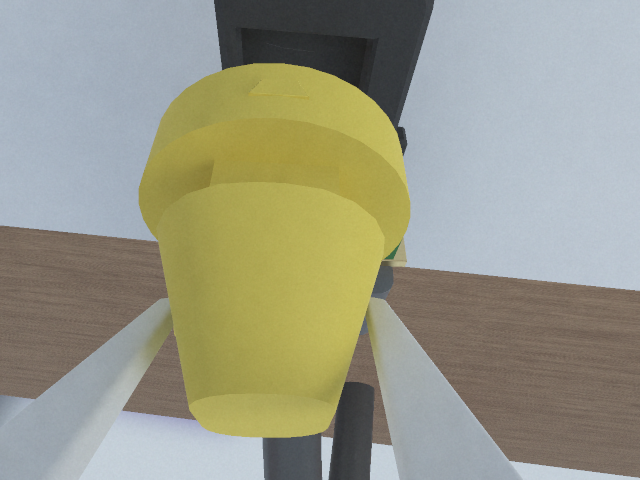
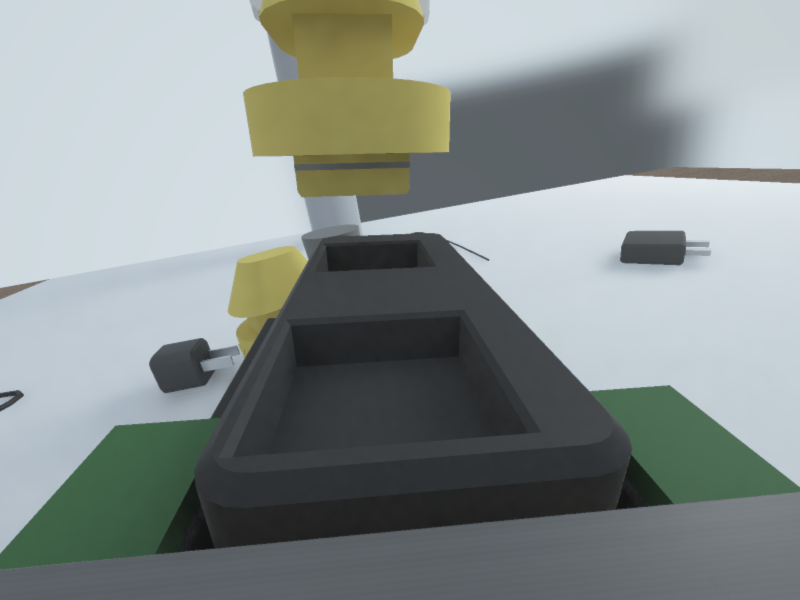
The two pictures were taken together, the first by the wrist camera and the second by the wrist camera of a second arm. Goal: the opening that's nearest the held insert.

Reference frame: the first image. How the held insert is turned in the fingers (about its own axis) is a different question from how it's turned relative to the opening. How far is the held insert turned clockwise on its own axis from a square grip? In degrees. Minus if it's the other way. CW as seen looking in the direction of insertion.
+4
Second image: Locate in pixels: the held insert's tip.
(355, 190)
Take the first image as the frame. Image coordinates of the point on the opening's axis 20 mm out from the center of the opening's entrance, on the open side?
(300, 143)
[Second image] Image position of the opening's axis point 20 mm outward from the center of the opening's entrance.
(369, 191)
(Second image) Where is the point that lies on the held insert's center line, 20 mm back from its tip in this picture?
(351, 120)
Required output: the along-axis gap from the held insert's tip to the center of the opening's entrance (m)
0.0204 m
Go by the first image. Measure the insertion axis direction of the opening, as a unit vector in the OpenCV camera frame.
[-0.01, -0.82, 0.57]
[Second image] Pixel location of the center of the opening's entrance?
(372, 253)
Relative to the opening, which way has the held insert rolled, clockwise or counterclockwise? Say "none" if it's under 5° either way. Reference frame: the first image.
none
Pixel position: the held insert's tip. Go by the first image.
(283, 143)
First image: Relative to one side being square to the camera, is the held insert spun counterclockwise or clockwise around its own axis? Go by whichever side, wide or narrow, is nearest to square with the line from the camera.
counterclockwise
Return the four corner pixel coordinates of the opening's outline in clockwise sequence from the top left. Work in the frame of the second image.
(325, 244), (417, 240), (432, 265), (313, 271)
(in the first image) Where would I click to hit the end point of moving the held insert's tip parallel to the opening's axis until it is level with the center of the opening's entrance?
(286, 94)
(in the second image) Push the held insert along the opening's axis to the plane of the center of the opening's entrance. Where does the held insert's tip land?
(359, 254)
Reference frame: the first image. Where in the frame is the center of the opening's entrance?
(301, 95)
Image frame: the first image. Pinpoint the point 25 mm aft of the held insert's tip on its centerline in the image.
(278, 221)
